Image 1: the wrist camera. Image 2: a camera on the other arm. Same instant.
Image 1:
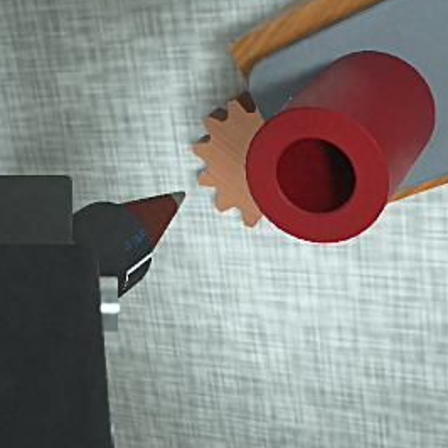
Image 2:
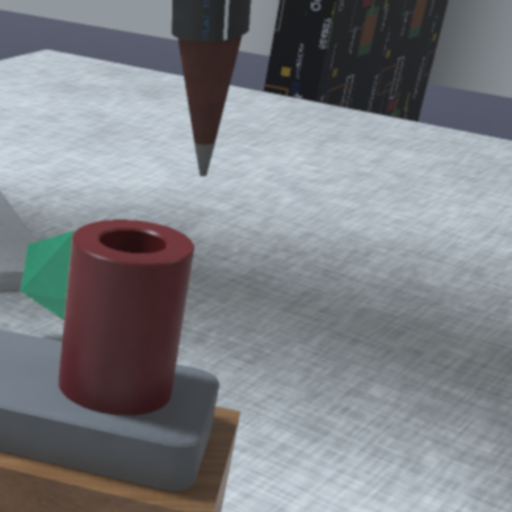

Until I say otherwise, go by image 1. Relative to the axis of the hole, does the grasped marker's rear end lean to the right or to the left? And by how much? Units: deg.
right, 1.4 degrees

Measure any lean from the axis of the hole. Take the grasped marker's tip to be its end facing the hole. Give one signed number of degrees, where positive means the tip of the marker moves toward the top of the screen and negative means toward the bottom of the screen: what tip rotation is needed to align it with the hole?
7.0

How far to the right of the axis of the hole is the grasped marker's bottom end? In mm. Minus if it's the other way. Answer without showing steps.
-19

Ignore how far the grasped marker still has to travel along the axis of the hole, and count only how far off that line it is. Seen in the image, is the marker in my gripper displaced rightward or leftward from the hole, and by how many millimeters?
Leftward, 19 mm
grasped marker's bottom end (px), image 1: (182, 194)
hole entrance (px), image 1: (314, 177)
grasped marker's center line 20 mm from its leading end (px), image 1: (138, 225)
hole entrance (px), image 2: (133, 240)
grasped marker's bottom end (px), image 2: (203, 175)
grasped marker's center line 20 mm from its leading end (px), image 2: (207, 86)
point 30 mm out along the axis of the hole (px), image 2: (148, 119)
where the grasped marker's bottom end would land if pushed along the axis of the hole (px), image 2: (188, 266)
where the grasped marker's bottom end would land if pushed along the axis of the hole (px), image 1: (225, 155)
